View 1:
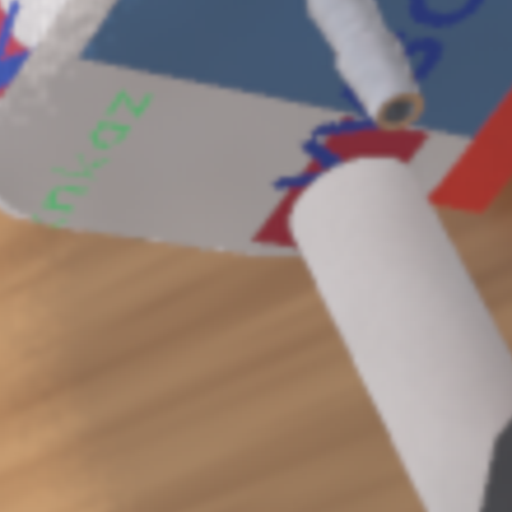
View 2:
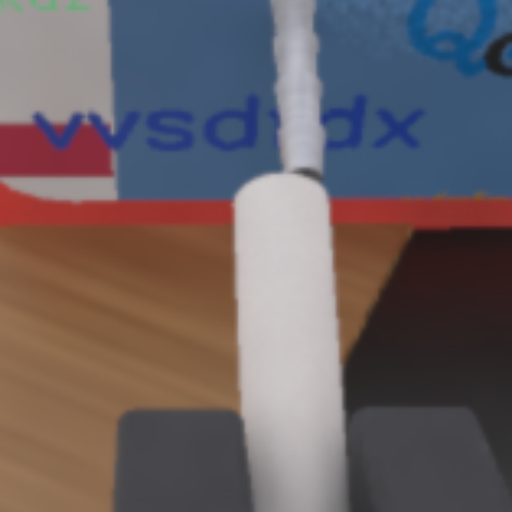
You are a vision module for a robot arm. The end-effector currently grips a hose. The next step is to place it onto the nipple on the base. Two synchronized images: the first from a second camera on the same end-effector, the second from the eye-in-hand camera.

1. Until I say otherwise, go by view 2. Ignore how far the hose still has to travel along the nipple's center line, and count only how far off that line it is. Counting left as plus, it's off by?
2.1 mm
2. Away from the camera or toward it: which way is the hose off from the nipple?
toward
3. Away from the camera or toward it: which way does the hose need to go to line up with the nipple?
away
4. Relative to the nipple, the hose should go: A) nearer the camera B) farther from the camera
B
